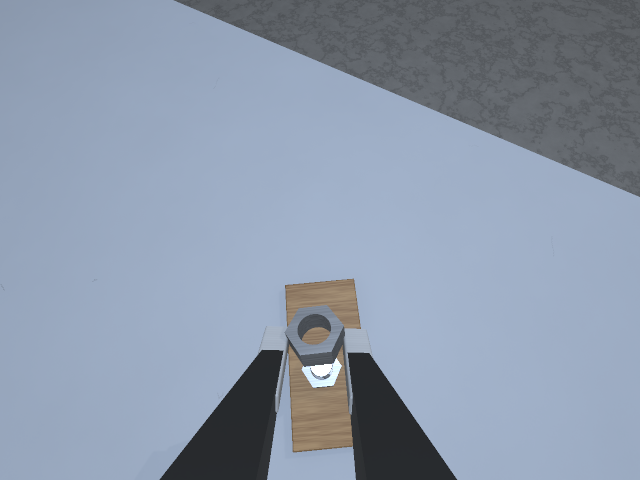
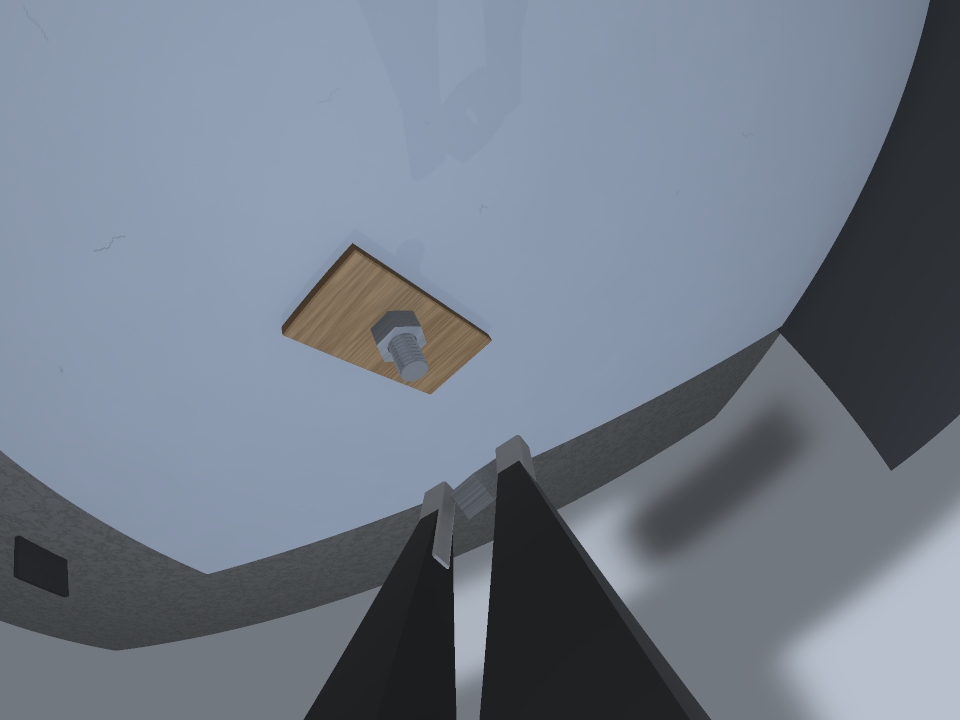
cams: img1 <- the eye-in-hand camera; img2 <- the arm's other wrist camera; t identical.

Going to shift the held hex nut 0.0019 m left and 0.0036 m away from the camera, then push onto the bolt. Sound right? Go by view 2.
Not yet. That move goes the wrong way. Tilt the held hex nut's back end 11.4 deg left and 14.5 deg toward the camera, pivoting on its leading end. Move the held hex nut 0.0019 m left and 0.0036 m toward the camera. Then guide it straight on.
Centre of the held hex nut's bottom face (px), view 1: (317, 341)
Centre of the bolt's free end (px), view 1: (321, 364)
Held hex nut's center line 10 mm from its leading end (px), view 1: (314, 329)
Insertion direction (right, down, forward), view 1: [0.02, 0.43, 0.90]
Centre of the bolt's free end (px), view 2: (415, 372)
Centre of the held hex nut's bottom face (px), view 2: (472, 477)
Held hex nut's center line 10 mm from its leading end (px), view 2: (491, 501)
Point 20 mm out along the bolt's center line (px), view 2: (434, 412)
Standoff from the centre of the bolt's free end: 0.0472 m
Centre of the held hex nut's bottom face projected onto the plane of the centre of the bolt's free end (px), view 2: (421, 374)
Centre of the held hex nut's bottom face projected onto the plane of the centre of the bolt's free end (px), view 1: (320, 356)

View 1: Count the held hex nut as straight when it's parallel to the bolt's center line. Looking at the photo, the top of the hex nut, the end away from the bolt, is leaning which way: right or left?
left

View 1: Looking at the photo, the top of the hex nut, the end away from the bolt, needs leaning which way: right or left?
right
